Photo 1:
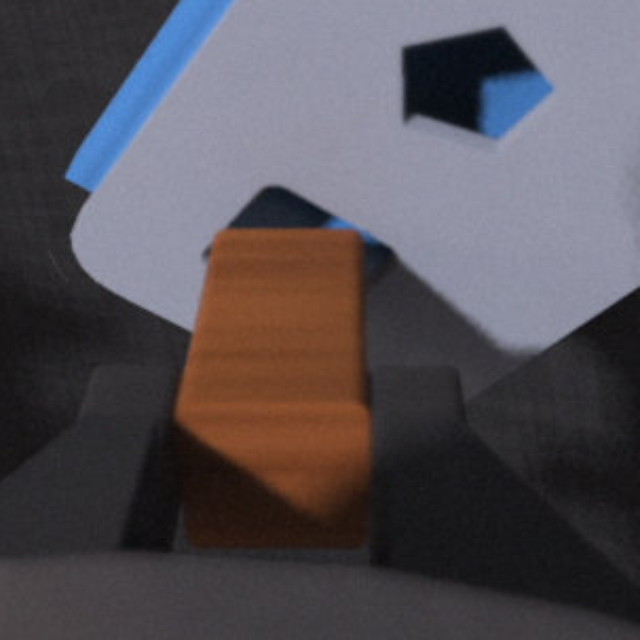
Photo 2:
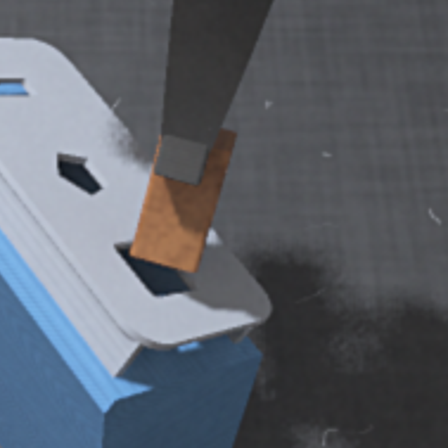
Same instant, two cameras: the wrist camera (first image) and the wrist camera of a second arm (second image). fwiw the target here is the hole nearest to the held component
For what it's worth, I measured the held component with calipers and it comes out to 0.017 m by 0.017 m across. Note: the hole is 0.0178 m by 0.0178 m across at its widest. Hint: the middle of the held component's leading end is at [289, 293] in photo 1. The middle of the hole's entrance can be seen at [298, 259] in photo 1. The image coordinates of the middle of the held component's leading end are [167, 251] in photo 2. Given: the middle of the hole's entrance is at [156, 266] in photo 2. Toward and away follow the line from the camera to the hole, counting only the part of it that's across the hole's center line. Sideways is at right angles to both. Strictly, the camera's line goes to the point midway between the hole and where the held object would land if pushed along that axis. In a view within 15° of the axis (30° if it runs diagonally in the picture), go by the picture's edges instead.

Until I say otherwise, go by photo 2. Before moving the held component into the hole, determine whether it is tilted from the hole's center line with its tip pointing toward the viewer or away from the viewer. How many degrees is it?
Toward, 7°
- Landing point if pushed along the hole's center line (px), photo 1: [298, 258]
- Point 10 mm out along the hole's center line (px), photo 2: [177, 238]
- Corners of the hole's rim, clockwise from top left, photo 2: [113, 245], [158, 237], [199, 287], [154, 297]
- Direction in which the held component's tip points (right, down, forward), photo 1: [0.00, -0.45, 0.89]
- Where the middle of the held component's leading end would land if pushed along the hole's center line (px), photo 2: [156, 266]
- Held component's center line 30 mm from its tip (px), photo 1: [274, 468]
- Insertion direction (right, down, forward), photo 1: [0.16, -0.70, 0.69]
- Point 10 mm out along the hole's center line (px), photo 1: [281, 325]
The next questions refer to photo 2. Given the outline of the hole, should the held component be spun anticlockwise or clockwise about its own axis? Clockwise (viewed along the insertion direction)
Clockwise
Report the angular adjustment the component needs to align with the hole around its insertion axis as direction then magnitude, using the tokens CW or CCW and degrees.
CW 34
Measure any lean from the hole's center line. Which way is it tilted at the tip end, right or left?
right
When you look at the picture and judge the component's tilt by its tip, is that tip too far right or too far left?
The tip is too far right.
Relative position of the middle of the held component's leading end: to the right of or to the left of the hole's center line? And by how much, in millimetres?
0 mm
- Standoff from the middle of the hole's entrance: 5 mm
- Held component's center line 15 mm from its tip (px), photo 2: [182, 196]
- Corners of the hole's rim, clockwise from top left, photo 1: [272, 183], [402, 257], [322, 326], [200, 261]
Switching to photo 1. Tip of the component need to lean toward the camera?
Yes
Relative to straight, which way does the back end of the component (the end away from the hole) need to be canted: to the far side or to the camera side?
Far side
